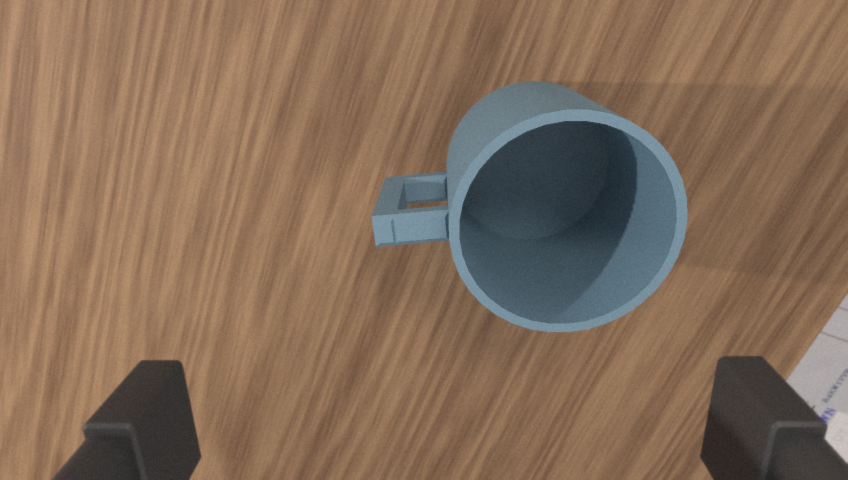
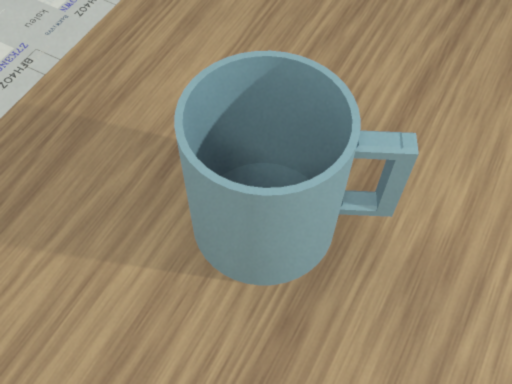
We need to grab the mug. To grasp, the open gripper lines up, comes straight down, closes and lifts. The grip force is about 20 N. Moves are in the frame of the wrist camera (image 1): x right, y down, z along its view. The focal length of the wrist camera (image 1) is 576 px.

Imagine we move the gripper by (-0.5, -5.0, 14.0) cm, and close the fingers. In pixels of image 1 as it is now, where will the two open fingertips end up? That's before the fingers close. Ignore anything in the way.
(318, 187) and (526, 184)

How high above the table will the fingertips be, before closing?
4.6 cm

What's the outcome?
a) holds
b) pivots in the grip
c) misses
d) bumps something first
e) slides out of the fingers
a

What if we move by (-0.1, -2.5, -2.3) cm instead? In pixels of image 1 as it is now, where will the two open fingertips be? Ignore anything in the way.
(115, 271) and (793, 263)

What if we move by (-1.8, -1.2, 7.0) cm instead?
(229, 297) and (524, 294)

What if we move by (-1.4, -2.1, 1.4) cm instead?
(149, 281) and (597, 276)

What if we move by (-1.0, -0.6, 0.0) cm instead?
(134, 377) and (645, 374)

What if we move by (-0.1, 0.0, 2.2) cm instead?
(232, 379) and (649, 376)

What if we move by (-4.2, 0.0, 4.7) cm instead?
(100, 354) and (441, 352)

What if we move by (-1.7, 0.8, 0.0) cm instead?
(94, 457) and (604, 457)
